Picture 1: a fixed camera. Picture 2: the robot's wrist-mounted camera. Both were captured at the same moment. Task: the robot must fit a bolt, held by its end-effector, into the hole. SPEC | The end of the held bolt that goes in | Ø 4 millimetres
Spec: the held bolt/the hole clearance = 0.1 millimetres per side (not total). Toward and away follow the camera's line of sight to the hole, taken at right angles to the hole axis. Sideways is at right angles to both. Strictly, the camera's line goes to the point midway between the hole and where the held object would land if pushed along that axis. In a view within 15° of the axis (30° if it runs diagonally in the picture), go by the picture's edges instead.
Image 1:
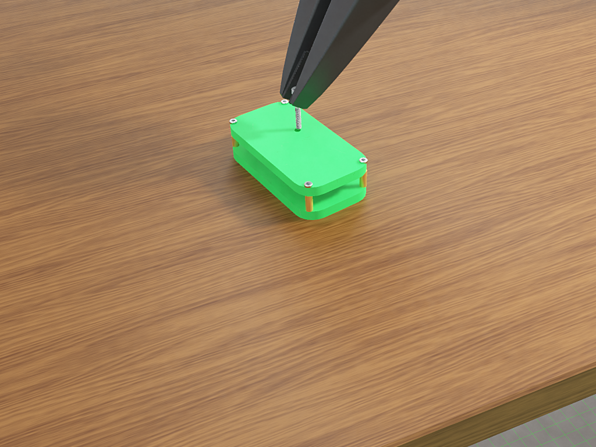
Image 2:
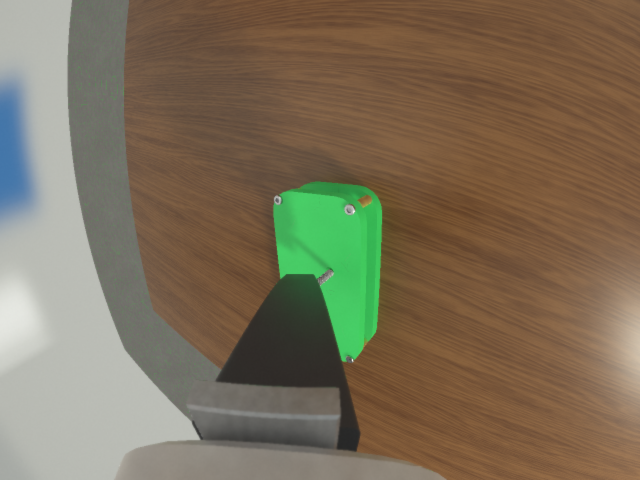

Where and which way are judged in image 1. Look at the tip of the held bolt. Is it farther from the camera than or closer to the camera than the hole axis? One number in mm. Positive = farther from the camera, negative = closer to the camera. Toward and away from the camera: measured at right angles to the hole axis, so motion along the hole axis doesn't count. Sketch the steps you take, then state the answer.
Image 1: tip at [298, 127], hole at [297, 130]
Image 2: tip at [330, 272], hole at [329, 271]
Let g be the gap along the axis, d the offset away from image 1's camera, and s the offset to the right in image 1
s ≈ 1.0 mm
In image 1 it looks 1.6 mm out along the axis: 0.85 g + 0.53 d = 1.6
In image 2 it looks 0.2 mm out along the axis: 0.67 g - 0.73 d - 0.16 s = 0.2
Solving: g = 1.4 mm, d = 0.8 mm
Answer: 0.8
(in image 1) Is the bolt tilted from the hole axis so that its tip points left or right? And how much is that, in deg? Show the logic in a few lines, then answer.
Tip at [298, 127]
10 mm back along its center line: [298, 115]
If it were straight, that would be at [298, 115]
The difference has a component of 0.0 px left
At about 1.42 px/mm, that's 0.0 / 1.42 = 0.0 mm
Its tail end leans asin(0.0 / 10) = 0° that way
Answer: 0°
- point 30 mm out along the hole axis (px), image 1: [295, 92]
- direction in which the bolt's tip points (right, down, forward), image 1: [0.04, 0.77, 0.63]
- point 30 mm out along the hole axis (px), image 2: [297, 297]
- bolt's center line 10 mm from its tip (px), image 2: [320, 280]
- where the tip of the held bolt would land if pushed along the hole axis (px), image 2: [331, 271]
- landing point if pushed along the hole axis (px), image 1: [298, 129]
